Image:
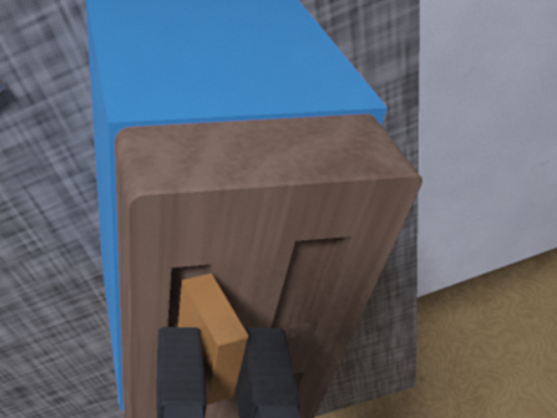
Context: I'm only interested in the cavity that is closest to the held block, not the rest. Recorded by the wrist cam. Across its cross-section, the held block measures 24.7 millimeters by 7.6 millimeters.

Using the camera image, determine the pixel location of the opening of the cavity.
[187, 303]
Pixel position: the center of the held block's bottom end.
[192, 309]
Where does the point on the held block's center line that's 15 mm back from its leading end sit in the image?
[215, 353]
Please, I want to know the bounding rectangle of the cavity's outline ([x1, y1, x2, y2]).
[166, 264, 212, 338]
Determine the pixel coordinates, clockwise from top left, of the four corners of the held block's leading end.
[181, 279], [210, 272], [201, 336], [176, 342]
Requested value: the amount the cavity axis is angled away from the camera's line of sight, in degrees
49
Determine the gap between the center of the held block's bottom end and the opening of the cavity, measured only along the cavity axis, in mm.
2
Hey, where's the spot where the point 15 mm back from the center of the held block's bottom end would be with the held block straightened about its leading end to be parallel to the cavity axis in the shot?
[204, 355]
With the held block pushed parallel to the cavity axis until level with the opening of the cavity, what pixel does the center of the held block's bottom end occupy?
[191, 304]
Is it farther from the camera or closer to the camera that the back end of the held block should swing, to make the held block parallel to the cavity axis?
Closer
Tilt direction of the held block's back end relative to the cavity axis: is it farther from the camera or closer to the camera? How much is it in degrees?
3° farther
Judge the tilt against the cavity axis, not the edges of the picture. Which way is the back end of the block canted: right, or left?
It's canted right.
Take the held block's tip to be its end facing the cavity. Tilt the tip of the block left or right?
Right
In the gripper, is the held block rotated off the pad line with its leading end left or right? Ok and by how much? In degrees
19° left
